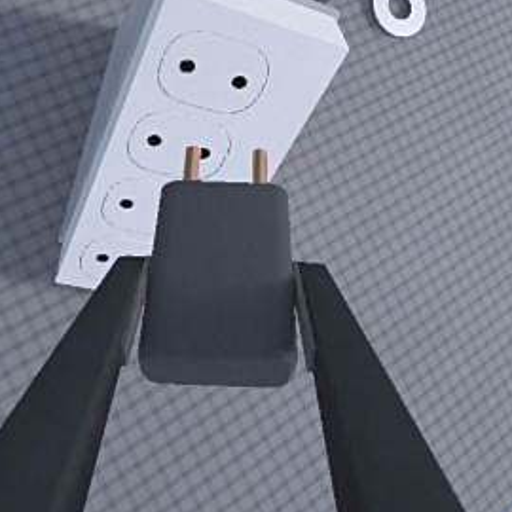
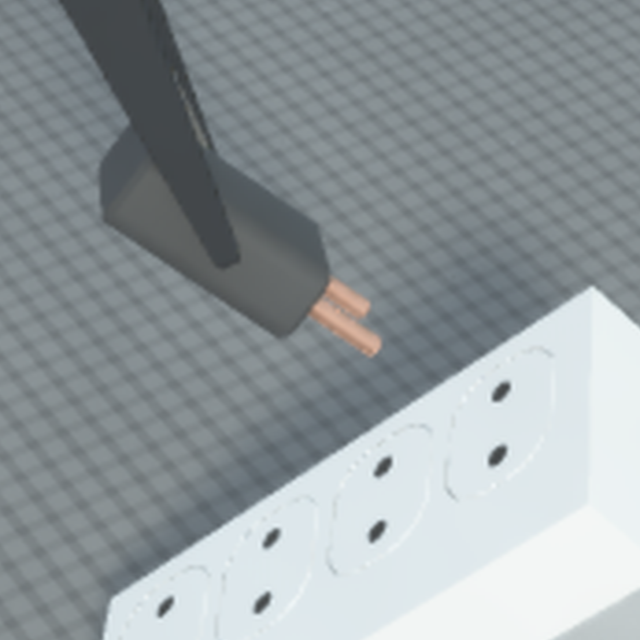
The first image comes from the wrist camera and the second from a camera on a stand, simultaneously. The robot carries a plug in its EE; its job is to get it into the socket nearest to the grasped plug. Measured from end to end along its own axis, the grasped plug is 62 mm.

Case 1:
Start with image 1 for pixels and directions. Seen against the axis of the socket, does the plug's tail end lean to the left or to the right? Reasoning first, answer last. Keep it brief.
Leading end at (226, 150)
50 mm back along its center line: (219, 318)
If it were straight, that would be at (243, 302)
The difference has a component of 26.1 px to the left
At about 4.55 px/mm, that's 26.1 / 4.55 = 5.7 mm
Its tail end leans asin(5.7 / 50) = 7° that way, so its leading end points to the right
Final answer: left
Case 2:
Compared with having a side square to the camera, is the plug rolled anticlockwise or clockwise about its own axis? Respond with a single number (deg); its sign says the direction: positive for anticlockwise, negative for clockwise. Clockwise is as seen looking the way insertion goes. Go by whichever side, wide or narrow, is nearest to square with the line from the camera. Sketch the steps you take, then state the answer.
Across its leading end, its midline runs from (186, 149) to (266, 152)
Square to the camera, that would run from (186, 149) to (266, 152)
So it's rolled about 0°
Final answer: 0
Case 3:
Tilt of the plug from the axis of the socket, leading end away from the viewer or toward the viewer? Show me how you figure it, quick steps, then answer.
If it were straight, the plug would be seen about 41° from end-on
It's seen about 48° from end-on
Its tail end leans 48 - 41 = 7° away from the viewer, so its leading end points toward the viewer
Final answer: toward
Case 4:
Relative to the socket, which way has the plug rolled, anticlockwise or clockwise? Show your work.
Across its leading end, its midline runs from (186, 149) to (266, 152)
Matched to the socket, that would run from (188, 139) to (262, 161)
So it's rolled about 21° anticlockwise
Final answer: anticlockwise
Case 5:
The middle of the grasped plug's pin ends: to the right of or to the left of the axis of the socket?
right
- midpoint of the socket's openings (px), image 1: (213, 74)
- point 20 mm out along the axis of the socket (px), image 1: (217, 110)
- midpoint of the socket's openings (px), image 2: (499, 423)
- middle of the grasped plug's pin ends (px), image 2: (370, 329)
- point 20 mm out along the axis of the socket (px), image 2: (433, 366)
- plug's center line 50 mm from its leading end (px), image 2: (169, 193)
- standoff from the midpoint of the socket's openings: 36.6 mm
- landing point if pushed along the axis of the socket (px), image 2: (493, 434)
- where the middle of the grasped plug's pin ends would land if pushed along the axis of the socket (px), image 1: (218, 80)
